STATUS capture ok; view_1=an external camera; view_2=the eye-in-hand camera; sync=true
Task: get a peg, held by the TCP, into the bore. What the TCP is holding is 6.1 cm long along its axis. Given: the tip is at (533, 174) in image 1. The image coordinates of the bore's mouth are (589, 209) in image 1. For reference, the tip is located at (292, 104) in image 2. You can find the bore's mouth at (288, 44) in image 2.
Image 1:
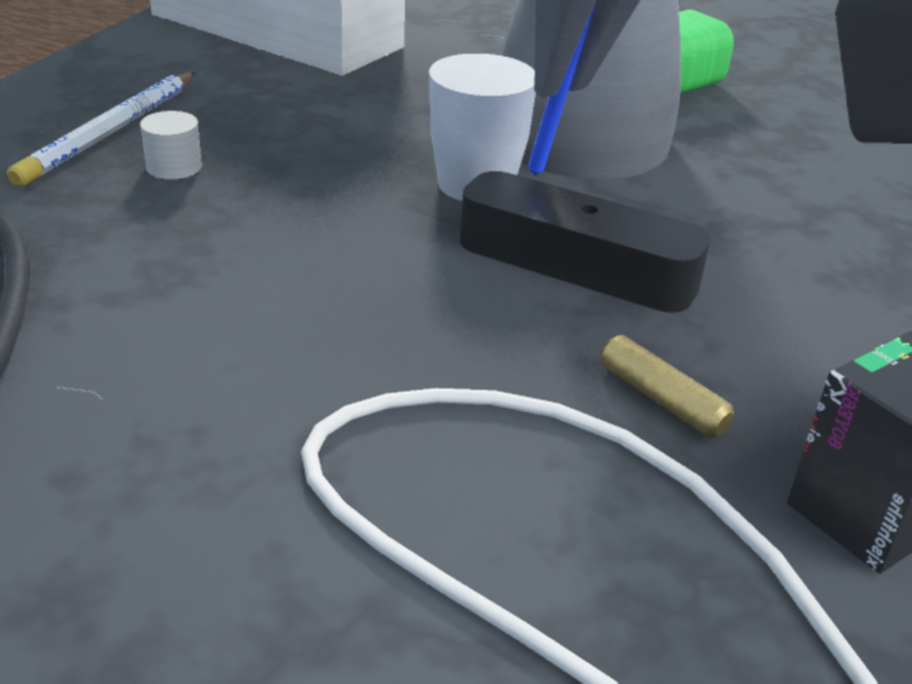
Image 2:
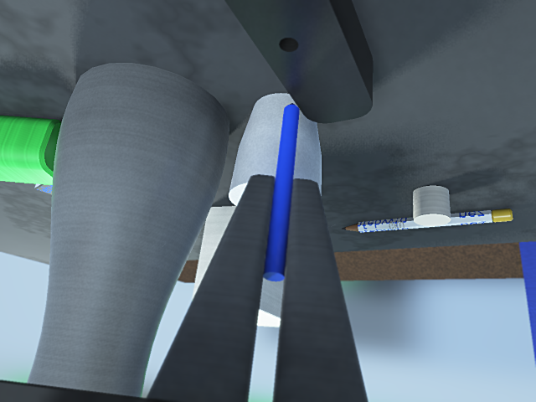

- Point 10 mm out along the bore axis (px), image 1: (594, 179)
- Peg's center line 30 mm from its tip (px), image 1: (558, 94)
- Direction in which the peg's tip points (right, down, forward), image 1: [-0.19, 0.67, 0.72]
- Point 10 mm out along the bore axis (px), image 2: (285, 74)
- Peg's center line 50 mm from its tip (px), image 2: (277, 238)
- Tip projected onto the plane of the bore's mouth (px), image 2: (292, 100)
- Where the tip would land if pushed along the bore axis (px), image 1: (533, 178)
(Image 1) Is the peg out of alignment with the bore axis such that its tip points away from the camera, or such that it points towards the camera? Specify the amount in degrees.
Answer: Away, 10 deg
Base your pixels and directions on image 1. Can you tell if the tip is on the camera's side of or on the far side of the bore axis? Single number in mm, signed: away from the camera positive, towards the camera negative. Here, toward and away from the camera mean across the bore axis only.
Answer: 15.9
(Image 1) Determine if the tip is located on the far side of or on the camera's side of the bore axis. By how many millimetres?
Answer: Far side, 15.9 mm
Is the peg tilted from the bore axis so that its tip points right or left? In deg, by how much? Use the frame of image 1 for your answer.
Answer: Left, 9 deg
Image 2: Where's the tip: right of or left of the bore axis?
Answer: Right
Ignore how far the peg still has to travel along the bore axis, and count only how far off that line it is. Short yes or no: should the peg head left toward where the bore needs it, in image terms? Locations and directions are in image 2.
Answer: Yes
